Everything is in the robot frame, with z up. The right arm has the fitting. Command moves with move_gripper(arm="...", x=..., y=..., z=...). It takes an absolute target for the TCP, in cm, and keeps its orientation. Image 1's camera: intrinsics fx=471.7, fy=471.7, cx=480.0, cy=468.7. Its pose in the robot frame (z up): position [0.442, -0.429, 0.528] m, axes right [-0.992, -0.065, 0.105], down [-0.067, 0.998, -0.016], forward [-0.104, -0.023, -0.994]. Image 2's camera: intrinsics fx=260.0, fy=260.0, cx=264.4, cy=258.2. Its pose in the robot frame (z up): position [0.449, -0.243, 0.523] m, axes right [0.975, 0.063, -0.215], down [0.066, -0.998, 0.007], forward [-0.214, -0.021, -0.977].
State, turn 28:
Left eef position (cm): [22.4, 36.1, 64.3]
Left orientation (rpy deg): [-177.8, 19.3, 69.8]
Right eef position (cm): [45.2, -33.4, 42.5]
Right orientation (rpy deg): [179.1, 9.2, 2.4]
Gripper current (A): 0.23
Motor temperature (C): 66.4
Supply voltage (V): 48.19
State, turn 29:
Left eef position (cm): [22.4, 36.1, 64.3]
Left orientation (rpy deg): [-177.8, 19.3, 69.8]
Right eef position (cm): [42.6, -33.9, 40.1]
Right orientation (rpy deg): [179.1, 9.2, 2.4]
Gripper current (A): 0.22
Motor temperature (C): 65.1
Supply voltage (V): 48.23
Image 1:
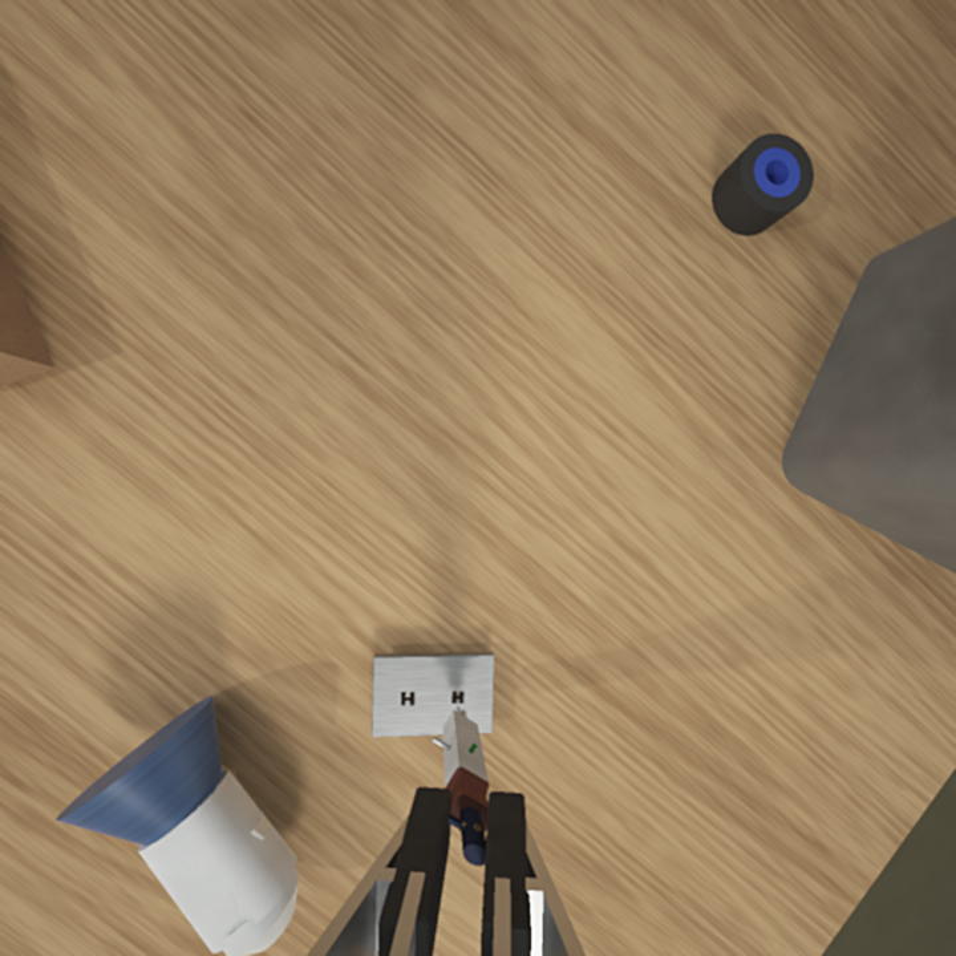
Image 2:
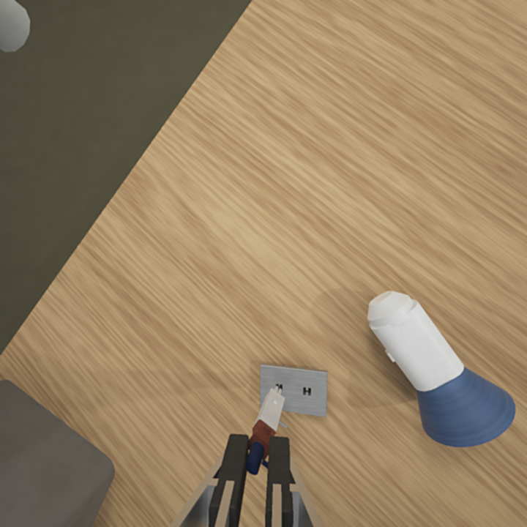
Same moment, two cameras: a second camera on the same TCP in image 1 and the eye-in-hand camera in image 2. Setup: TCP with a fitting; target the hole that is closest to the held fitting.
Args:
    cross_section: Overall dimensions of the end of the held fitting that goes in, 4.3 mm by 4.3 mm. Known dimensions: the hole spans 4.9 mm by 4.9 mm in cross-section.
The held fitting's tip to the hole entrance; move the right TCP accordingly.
move_gripper(arm="right", x=42.6, y=-34.1, z=39.3)
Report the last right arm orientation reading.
[179.1, 9.2, 2.4]
